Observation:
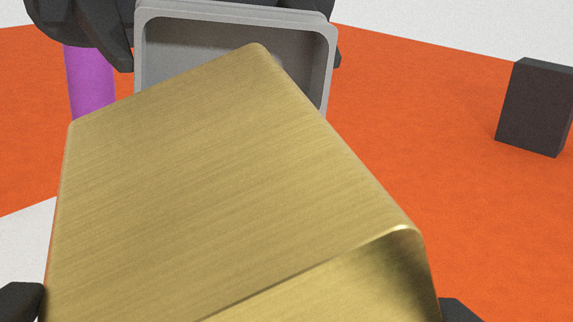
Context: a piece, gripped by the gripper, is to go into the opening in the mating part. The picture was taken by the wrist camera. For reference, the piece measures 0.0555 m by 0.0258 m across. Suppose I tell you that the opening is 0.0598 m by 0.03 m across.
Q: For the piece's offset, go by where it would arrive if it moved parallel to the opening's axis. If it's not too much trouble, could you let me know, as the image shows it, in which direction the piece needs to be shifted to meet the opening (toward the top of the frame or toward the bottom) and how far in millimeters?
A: Toward the top of the frame, 5.6 mm
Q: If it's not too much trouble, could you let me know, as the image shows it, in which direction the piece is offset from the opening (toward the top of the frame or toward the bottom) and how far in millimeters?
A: Toward the bottom of the frame, 5.6 mm
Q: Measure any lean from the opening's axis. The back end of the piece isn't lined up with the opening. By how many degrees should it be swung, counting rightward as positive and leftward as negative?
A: -7°
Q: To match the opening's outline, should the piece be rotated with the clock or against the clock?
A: with
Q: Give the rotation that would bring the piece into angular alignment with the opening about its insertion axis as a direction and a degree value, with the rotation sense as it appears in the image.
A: clockwise 27 deg
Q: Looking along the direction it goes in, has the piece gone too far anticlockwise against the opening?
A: Yes
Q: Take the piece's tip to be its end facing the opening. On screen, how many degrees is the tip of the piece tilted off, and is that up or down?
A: 6°, up
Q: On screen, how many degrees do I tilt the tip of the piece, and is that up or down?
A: 6°, down
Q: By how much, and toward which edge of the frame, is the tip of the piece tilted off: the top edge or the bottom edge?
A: 6° toward the top edge
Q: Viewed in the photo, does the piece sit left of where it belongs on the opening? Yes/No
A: Yes
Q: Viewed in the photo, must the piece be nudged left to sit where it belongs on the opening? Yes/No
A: No
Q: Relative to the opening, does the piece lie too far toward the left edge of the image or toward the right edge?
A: It lies too far toward the left edge.
